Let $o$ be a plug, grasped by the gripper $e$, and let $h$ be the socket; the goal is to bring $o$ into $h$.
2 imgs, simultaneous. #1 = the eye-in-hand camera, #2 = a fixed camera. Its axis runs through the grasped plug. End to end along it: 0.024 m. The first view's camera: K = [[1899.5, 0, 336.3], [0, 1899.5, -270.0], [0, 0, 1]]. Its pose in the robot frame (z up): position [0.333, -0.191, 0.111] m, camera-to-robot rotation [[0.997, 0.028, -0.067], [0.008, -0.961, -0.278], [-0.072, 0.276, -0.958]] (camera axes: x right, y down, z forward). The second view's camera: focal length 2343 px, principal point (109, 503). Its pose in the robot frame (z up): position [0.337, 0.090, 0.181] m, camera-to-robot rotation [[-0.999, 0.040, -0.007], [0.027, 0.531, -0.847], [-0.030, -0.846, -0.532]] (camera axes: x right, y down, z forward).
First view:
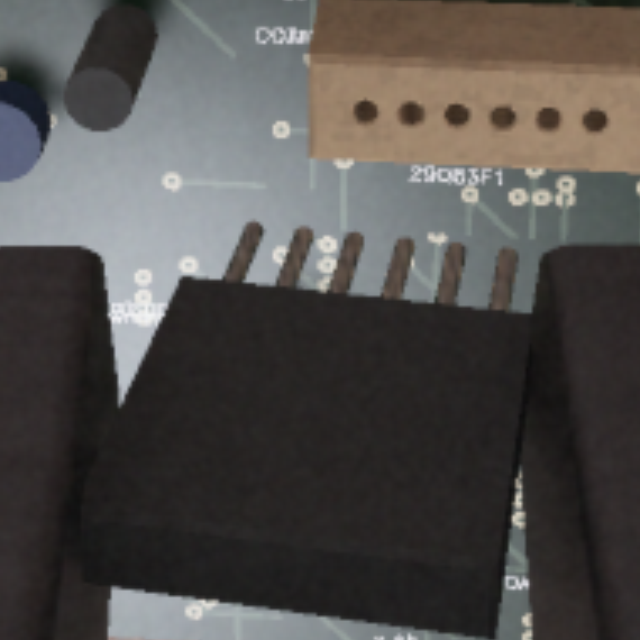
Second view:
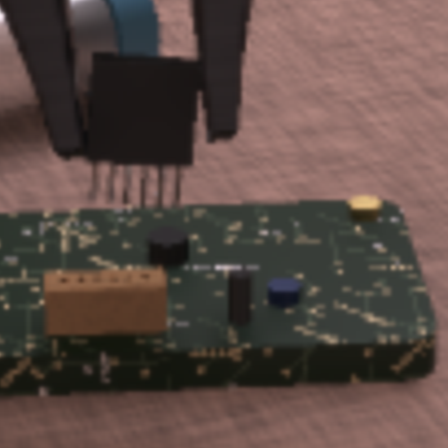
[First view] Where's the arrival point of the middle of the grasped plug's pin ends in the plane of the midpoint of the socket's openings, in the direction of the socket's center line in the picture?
(391, 123)
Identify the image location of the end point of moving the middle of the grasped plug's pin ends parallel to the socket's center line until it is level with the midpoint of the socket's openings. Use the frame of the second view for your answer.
(136, 275)
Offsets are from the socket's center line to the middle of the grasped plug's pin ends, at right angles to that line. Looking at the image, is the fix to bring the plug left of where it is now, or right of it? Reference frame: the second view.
The fix is to bring it left.
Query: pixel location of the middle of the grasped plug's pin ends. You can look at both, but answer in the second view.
(134, 203)
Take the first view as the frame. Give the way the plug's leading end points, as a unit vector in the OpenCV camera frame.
[0.18, -0.27, 0.95]
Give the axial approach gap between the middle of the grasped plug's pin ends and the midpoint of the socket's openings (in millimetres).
12 mm
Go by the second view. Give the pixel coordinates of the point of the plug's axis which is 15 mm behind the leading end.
(142, 114)
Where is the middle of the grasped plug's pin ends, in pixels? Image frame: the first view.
(379, 243)
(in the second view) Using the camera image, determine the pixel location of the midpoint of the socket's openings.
(105, 278)
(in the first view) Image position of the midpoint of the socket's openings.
(479, 117)
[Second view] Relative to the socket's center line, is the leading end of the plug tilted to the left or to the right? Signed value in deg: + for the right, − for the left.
-6
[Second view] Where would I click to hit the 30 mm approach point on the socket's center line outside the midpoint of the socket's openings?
(99, 101)
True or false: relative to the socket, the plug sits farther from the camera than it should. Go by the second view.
True
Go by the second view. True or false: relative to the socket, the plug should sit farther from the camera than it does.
False
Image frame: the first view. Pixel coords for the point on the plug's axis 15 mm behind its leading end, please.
(324, 430)
